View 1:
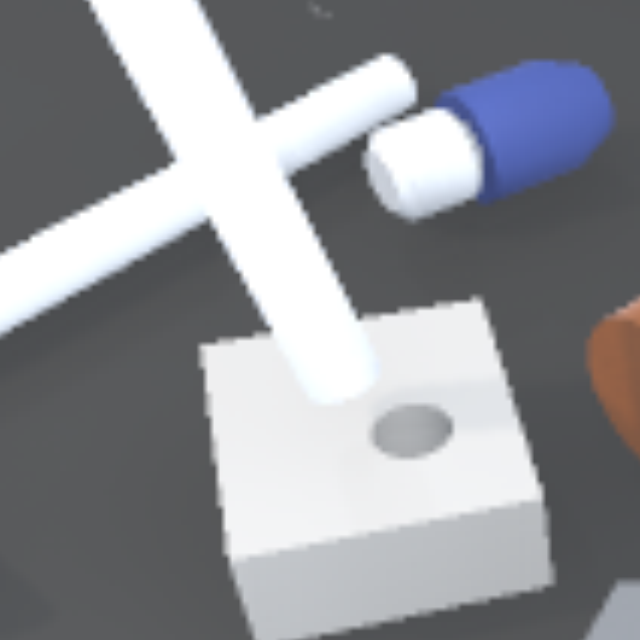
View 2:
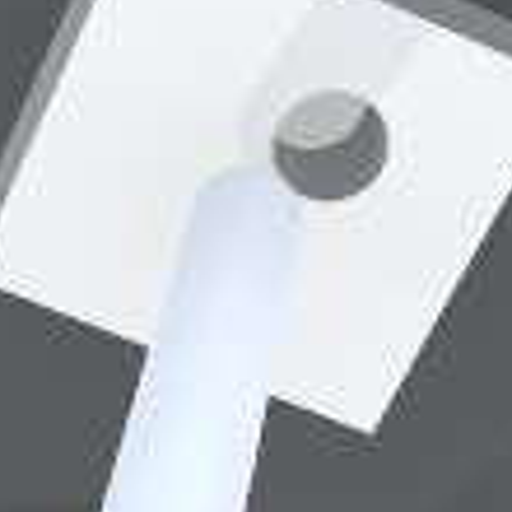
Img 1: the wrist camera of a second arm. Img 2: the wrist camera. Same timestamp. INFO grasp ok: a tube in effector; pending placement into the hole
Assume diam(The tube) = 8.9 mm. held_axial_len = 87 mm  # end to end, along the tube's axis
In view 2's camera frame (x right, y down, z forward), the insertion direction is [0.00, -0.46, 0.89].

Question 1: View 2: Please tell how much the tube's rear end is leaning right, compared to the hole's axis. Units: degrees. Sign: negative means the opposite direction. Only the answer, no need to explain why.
-14
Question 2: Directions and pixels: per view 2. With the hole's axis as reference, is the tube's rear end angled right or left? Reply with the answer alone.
left
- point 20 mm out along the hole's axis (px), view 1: (386, 295)
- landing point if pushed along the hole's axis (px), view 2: (241, 191)
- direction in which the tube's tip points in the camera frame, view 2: [0.20, -0.58, 0.79]
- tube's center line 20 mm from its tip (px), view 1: (267, 235)
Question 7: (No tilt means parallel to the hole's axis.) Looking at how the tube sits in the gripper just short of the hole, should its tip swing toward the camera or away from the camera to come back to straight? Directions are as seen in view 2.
Its tip should swing 5° away from the camera.
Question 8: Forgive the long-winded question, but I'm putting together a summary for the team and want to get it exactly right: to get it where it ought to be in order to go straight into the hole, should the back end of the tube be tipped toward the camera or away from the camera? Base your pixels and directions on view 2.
Toward
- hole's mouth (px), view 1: (412, 430)
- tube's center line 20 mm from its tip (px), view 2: (211, 357)
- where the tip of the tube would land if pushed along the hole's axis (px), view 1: (351, 413)
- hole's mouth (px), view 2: (330, 147)
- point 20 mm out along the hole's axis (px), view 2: (364, 241)
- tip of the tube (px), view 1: (343, 378)
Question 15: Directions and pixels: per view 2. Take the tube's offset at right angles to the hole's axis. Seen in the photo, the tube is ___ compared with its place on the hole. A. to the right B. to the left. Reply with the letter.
B
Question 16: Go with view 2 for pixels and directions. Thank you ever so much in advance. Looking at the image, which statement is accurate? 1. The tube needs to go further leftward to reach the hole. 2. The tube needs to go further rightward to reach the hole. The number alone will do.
2
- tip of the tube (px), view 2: (246, 216)
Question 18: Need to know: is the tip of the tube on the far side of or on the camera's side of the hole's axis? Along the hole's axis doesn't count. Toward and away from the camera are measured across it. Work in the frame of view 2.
far side
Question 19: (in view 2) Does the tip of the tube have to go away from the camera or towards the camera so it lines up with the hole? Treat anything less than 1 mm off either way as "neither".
towards
